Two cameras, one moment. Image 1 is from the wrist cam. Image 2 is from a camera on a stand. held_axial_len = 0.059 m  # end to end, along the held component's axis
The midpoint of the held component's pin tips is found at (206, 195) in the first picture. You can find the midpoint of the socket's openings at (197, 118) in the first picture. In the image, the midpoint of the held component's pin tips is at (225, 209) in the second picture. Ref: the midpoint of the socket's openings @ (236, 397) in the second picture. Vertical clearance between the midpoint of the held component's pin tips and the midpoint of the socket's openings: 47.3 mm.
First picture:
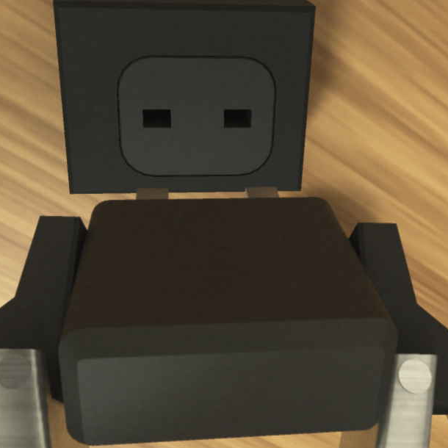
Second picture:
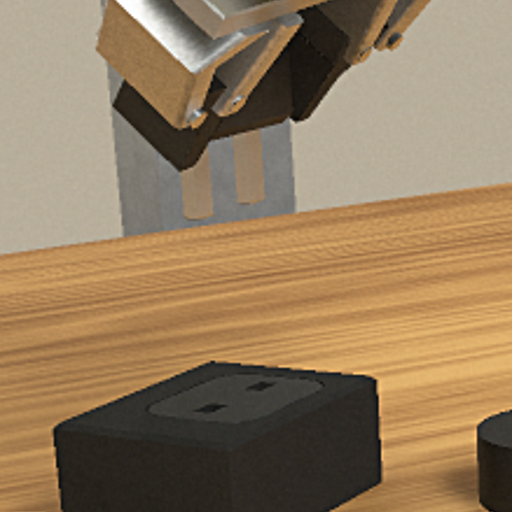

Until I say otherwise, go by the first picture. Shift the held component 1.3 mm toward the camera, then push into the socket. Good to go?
Yes. It's already straight, so go ahead.
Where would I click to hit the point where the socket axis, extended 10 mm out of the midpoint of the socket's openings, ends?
(199, 130)
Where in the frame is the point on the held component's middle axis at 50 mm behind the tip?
(227, 351)
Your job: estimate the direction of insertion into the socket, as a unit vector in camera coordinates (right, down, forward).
[-0.11, -0.41, 0.90]
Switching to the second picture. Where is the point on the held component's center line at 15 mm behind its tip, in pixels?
(220, 147)
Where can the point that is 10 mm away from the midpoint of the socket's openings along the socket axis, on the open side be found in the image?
(232, 358)
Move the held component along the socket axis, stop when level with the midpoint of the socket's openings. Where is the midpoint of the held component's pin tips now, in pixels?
(240, 397)
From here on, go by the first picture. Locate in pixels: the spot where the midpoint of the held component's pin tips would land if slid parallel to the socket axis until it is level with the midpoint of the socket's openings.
(197, 123)
